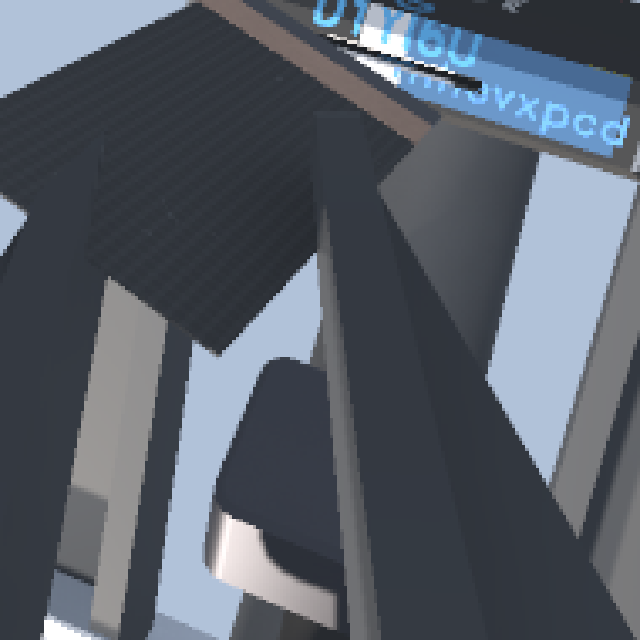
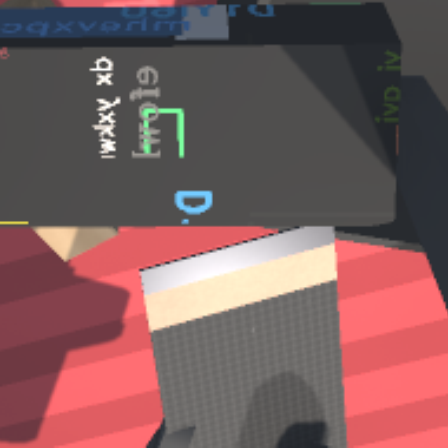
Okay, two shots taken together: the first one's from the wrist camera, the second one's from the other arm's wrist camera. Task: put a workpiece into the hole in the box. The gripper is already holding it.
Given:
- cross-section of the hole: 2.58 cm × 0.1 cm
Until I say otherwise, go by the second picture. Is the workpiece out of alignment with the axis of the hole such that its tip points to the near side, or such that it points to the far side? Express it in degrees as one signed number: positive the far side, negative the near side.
-7
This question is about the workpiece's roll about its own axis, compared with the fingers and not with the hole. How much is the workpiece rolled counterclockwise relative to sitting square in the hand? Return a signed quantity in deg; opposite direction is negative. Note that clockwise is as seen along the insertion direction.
-29
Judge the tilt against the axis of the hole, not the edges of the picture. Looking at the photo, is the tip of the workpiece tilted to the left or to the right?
To the left.
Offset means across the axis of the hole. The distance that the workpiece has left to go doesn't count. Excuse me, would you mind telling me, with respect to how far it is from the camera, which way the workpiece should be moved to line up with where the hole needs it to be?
Nearer the camera
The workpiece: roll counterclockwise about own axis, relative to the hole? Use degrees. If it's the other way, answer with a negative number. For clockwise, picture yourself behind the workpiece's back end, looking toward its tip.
-15
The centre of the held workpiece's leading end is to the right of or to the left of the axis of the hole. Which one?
right
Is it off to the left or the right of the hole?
right
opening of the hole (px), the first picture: [363, 51]
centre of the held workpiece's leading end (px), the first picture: [335, 47]
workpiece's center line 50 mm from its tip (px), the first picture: [116, 205]
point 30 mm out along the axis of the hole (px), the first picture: [281, 176]
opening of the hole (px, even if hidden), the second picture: [224, 205]
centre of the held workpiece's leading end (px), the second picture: [237, 243]
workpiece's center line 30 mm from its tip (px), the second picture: [256, 413]
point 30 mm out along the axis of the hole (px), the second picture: [227, 409]
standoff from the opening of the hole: 0.75 cm
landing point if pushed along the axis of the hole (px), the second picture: [237, 191]
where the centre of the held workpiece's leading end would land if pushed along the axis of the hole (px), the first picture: [353, 21]
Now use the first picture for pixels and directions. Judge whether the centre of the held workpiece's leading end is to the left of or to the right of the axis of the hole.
left
